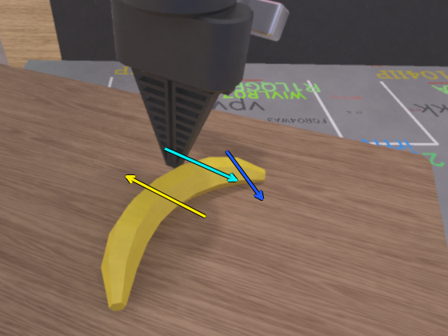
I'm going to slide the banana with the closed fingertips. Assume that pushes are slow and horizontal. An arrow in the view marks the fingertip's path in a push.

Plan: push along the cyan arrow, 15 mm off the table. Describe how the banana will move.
It slides, and turns clockwise by about 25° (seen from above).
